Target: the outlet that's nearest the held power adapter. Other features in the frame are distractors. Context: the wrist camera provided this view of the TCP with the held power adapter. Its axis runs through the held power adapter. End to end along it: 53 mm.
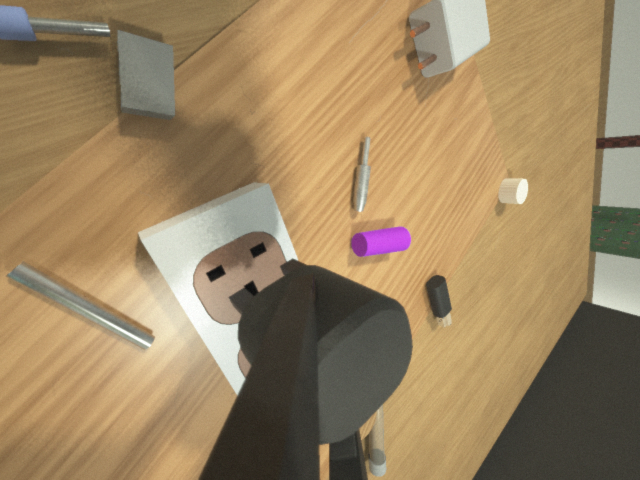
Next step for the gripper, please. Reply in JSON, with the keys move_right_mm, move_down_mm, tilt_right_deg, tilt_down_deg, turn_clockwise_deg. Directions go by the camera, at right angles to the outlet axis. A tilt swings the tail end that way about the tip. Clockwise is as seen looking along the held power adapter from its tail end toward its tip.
{"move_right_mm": 0.5, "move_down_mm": 0.2, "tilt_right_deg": 0, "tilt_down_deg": 0, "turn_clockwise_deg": 0}

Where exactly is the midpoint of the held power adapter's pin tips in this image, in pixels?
(272,299)

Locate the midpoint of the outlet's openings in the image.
(246,278)

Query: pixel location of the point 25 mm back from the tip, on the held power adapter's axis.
(306,326)

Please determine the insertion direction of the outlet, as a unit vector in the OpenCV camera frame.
[-0.57, -0.18, 0.80]

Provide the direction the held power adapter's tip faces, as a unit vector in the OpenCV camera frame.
[-0.57, -0.18, 0.80]

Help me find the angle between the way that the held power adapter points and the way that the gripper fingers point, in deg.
36

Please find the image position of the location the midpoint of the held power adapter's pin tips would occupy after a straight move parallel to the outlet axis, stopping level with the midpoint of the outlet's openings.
(245,277)
